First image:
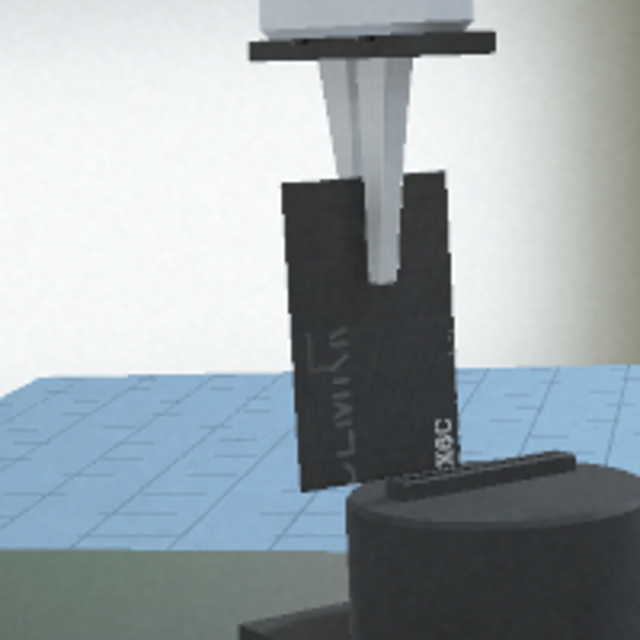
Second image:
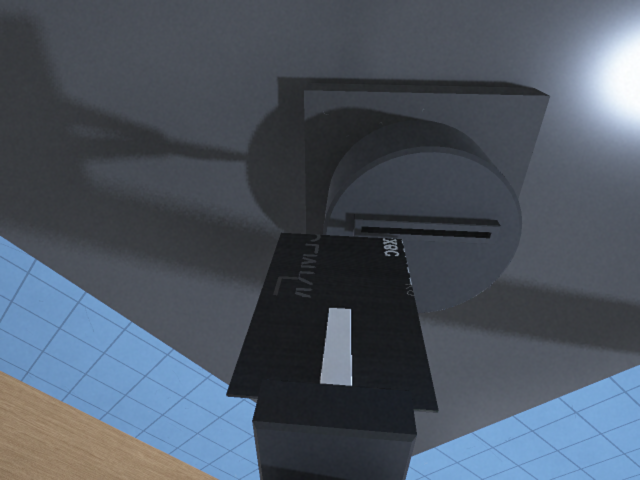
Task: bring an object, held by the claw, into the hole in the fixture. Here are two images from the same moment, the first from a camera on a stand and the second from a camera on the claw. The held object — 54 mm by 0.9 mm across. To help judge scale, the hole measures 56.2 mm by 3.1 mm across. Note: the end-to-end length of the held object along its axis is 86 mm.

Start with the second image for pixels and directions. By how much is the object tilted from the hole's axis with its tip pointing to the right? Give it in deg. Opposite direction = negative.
0

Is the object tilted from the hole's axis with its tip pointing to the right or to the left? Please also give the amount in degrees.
0°
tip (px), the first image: (382, 479)
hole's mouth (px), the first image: (481, 466)
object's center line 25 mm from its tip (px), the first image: (377, 392)
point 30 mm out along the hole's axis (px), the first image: (478, 366)
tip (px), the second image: (341, 236)
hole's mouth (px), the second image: (425, 232)
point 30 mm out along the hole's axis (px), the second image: (437, 273)
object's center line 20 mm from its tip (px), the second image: (339, 261)
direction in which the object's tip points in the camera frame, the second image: [0.08, -0.51, 0.86]
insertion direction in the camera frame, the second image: [0.08, -0.53, 0.84]
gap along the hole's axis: 2.0 mm
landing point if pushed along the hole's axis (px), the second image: (341, 234)
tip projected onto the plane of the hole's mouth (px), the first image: (382, 486)

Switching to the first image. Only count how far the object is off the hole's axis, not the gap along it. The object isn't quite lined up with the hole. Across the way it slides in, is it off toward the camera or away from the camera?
toward
